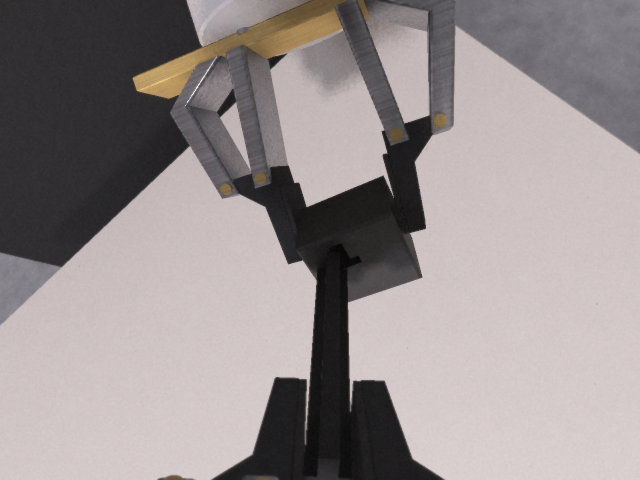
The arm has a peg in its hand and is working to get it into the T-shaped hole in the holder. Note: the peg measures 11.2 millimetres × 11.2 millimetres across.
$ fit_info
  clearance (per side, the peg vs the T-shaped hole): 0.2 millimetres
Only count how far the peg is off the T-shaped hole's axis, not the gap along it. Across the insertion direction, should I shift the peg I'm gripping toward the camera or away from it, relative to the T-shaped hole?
I should shift it toward the camera.
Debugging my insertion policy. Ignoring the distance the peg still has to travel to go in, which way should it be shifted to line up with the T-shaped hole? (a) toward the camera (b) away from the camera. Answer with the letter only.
a
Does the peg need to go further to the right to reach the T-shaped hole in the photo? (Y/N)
Y
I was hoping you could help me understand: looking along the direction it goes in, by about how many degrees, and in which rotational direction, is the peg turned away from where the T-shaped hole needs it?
28° clockwise
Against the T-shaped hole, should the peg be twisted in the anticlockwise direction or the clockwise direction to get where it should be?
anticlockwise
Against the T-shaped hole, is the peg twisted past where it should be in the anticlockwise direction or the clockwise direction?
clockwise
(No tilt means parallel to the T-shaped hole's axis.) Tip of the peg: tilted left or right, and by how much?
Right by 2°
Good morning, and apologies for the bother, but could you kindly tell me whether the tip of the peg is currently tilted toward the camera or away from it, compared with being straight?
Away
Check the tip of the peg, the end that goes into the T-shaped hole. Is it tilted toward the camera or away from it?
Away from it
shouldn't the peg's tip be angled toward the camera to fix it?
yes
